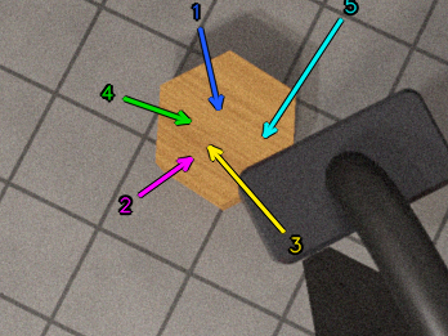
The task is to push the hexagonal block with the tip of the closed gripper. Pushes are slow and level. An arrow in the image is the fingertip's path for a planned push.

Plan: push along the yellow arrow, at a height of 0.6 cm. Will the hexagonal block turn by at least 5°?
Yes
